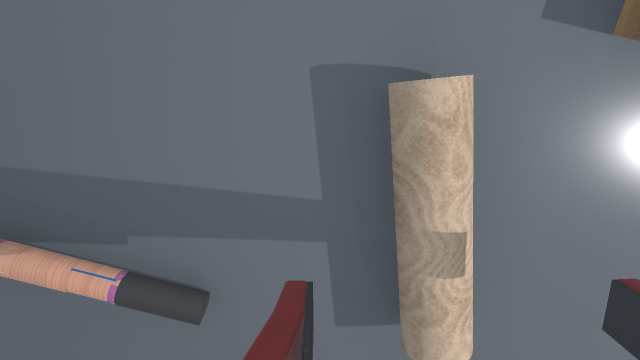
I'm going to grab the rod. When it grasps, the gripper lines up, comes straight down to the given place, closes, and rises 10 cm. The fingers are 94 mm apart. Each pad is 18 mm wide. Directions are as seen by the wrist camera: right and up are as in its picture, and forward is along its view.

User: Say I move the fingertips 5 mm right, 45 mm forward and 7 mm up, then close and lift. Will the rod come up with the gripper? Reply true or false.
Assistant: true
